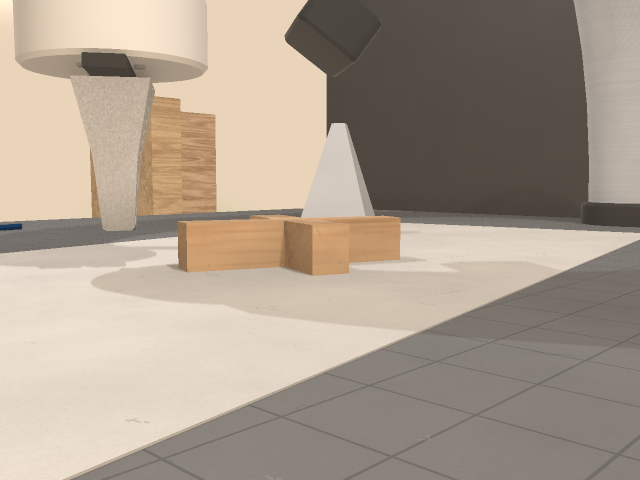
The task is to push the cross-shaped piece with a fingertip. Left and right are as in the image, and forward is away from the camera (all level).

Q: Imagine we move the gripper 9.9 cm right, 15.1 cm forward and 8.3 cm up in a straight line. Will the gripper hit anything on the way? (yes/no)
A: no
